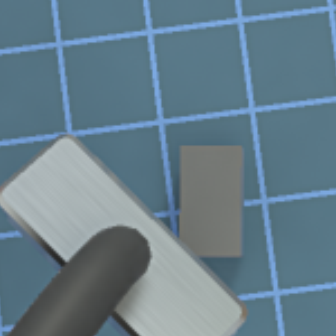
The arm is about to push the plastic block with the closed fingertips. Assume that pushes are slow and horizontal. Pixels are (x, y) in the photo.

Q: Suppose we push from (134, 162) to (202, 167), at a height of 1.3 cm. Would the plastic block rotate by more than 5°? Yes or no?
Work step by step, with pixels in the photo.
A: In the photo, it goes mostly right.
The center of mass is at (212, 202).
The push's line passes above the center of mass.
Pushing right, above the center of mass, turns it clockwise.
Answer: Yes
